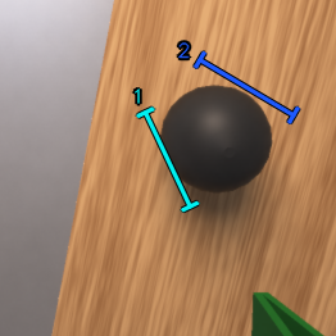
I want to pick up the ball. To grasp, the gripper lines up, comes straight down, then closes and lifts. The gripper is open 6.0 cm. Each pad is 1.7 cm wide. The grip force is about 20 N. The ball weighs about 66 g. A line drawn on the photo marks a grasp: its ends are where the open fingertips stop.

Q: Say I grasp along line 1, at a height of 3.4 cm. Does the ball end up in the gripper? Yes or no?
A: No
